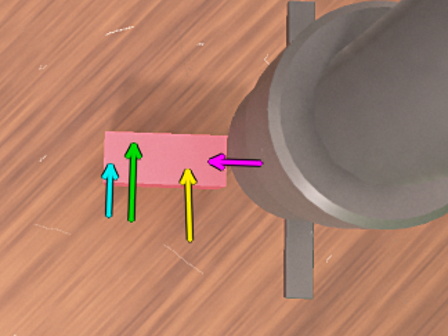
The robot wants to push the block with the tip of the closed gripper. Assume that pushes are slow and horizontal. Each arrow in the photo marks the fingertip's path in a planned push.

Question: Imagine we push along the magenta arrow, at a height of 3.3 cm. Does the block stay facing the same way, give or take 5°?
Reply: Yes
